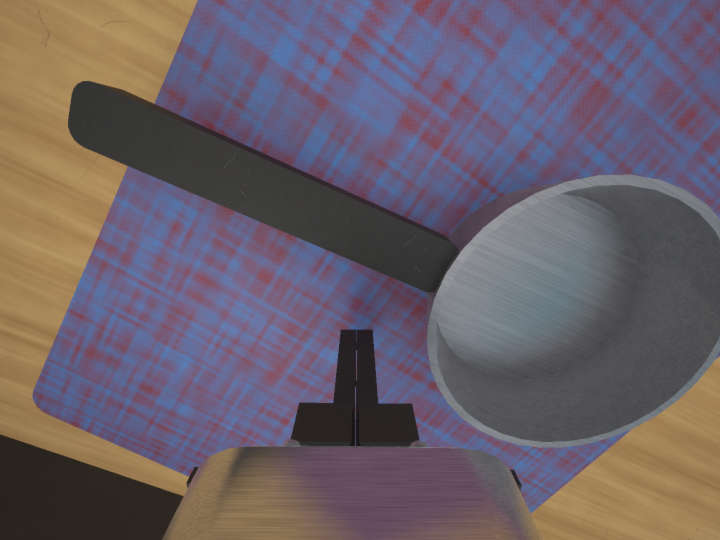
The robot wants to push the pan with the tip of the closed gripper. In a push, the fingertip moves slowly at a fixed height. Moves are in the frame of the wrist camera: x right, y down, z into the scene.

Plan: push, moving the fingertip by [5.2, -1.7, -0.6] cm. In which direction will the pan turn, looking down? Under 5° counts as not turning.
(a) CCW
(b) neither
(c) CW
b
